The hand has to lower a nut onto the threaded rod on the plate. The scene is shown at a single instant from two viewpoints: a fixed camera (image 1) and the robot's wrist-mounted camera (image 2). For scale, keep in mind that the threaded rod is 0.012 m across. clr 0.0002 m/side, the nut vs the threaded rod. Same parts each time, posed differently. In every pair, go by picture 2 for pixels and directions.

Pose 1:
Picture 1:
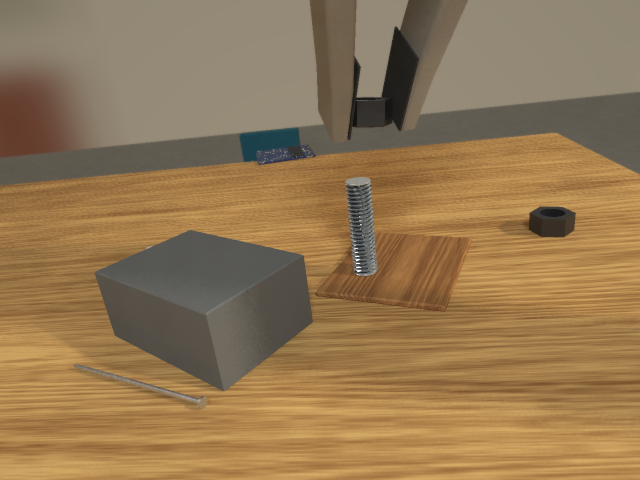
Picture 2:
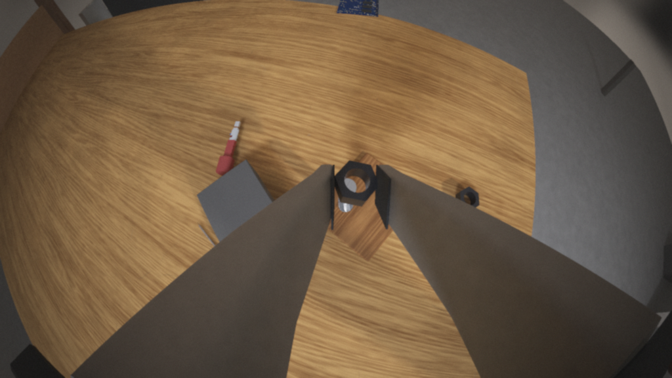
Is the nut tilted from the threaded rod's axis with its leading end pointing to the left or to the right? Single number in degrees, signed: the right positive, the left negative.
-6
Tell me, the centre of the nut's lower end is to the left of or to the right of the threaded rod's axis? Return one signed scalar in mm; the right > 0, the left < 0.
4
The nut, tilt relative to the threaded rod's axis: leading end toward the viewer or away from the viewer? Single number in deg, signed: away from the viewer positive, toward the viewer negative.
-1
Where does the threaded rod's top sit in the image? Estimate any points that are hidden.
(347,186)

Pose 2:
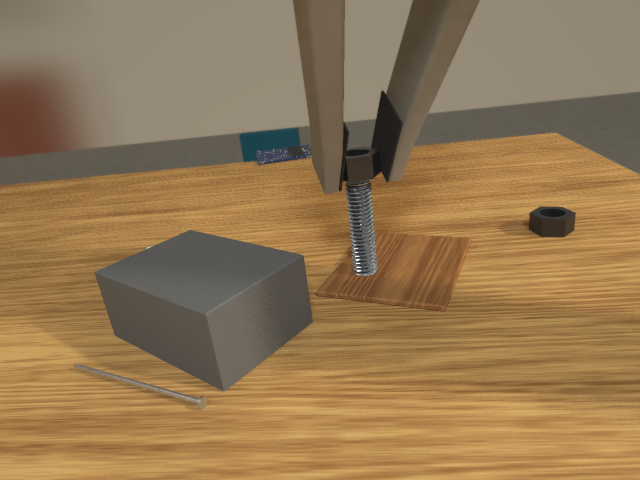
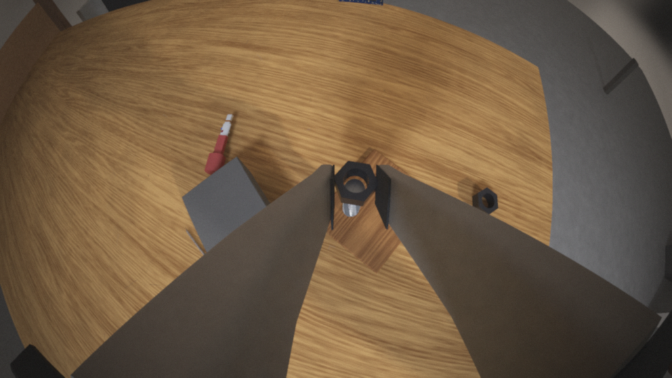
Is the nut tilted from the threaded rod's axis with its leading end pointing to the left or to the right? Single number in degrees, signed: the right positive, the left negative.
0
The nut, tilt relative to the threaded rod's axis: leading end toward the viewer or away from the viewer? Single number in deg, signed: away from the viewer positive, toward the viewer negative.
0
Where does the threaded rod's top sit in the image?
(354,188)

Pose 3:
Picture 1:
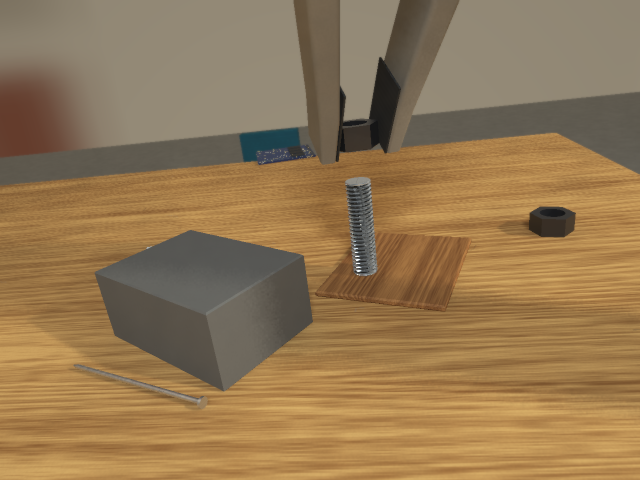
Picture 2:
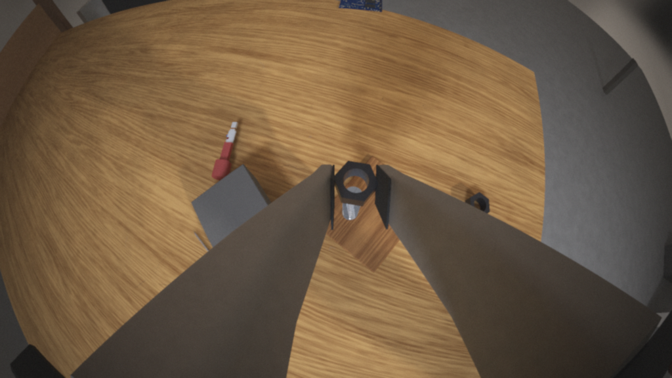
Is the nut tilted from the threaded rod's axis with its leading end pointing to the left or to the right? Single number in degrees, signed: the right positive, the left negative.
0
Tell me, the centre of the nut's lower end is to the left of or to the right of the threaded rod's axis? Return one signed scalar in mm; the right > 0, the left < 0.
0
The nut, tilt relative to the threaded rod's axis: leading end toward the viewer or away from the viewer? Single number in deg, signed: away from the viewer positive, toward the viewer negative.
0
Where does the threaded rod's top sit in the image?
(353,195)
